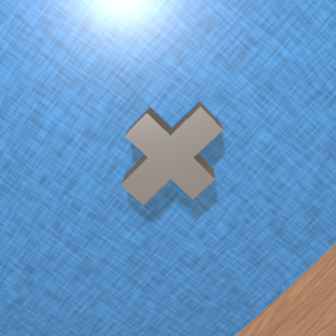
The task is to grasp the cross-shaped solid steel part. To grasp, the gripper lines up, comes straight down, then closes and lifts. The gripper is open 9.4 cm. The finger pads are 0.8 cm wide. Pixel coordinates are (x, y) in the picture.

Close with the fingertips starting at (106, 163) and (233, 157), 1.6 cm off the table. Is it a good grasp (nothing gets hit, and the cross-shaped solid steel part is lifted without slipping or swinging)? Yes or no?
Yes
